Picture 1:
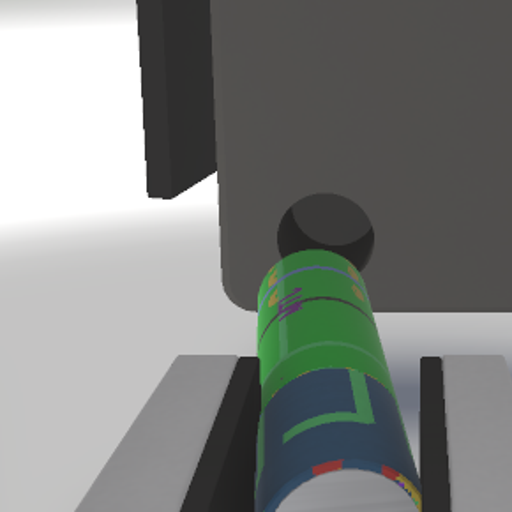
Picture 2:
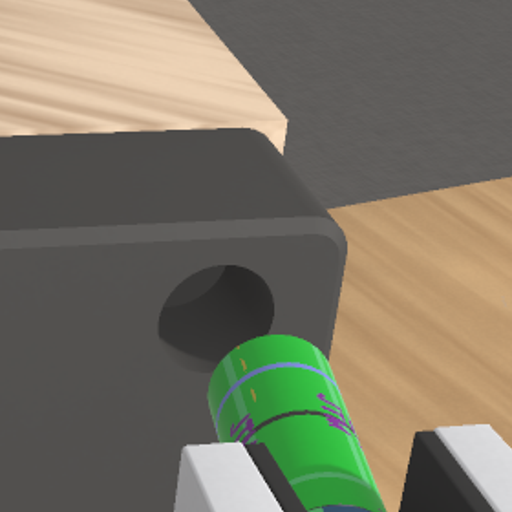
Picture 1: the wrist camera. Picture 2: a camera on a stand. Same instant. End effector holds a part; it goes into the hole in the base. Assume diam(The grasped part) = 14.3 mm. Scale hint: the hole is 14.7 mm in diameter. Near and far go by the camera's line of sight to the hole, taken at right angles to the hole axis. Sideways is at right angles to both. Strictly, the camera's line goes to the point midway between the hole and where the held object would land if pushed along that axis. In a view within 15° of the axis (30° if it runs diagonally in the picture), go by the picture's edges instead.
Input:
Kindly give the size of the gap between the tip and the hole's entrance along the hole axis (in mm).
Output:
18.9
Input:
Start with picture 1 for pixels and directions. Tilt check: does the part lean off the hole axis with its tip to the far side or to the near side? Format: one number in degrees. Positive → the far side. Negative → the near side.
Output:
3.2
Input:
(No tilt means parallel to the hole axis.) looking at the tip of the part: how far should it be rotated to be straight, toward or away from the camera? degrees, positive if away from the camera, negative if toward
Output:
-3.2°
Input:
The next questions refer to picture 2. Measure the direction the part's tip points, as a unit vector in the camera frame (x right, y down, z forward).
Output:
[-0.08, -0.59, 0.80]
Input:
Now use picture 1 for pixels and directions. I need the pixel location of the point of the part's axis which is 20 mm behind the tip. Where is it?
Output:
(321, 370)
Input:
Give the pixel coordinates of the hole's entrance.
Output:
(325, 239)
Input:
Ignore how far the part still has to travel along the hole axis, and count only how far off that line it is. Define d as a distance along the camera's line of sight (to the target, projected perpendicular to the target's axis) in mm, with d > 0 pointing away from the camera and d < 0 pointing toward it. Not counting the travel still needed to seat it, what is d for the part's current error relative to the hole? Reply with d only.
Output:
1.4
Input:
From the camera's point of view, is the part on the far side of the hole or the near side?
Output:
The far side
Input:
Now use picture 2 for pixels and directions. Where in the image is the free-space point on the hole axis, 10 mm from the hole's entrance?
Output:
(242, 360)
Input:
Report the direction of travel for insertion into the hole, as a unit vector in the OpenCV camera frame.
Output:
[-0.24, -0.57, 0.79]
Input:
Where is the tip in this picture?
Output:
(269, 387)
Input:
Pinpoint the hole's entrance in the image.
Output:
(216, 319)
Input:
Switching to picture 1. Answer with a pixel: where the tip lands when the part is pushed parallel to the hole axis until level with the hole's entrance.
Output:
(325, 248)
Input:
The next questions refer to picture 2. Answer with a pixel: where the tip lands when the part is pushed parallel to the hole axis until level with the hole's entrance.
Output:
(218, 309)
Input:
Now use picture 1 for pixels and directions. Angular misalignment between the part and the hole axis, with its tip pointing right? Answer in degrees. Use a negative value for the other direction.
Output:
-8.4
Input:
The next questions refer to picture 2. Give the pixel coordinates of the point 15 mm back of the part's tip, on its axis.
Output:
(294, 460)
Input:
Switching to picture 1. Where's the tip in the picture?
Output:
(312, 300)
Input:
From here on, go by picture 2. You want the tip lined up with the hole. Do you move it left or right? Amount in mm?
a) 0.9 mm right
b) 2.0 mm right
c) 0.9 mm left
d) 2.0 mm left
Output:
c
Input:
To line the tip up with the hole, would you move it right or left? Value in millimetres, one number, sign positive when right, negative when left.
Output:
-0.9
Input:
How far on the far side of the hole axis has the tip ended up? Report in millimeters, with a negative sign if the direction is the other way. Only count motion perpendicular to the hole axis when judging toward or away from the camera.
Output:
-1.1
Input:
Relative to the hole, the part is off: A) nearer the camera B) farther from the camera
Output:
A
